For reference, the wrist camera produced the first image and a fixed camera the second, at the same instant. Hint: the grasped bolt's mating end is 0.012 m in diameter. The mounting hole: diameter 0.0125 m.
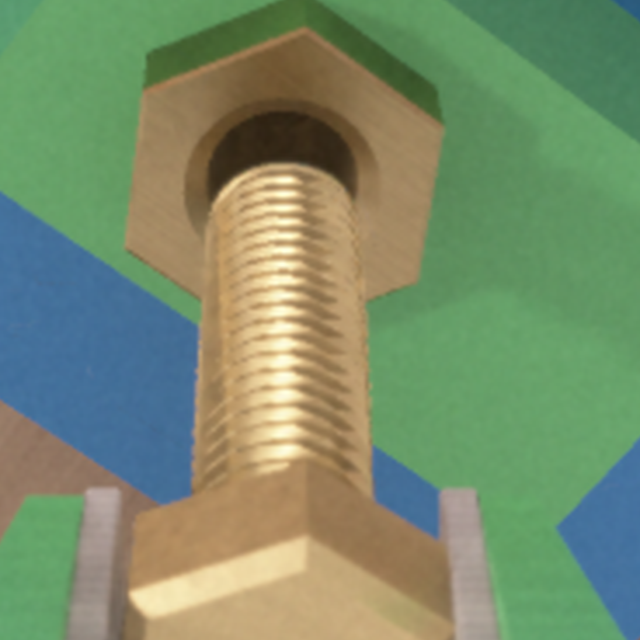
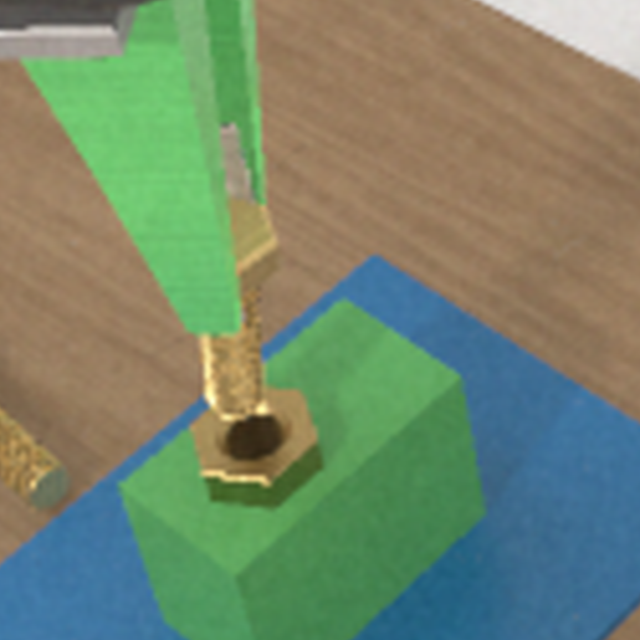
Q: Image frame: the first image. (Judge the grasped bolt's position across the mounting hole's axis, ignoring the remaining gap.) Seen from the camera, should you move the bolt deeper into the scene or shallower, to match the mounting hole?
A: Deeper
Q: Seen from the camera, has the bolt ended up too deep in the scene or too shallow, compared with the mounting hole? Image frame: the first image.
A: Too shallow
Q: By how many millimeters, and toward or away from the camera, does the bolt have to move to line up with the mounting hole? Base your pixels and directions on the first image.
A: 2 mm away from the camera.
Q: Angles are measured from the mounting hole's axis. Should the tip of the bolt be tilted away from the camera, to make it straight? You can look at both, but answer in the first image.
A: Yes
